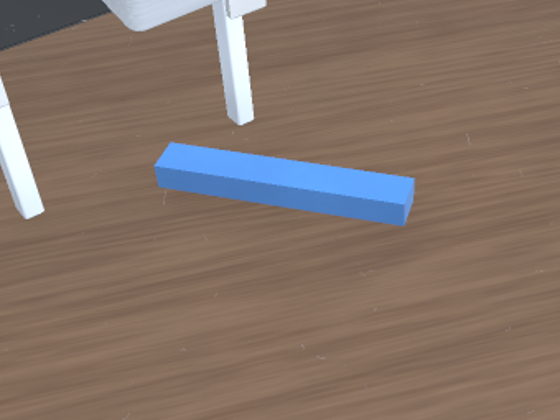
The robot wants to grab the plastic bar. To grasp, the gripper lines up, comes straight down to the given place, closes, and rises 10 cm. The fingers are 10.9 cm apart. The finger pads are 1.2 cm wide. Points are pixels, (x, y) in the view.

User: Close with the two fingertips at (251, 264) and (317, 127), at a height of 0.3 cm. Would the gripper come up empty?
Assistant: No
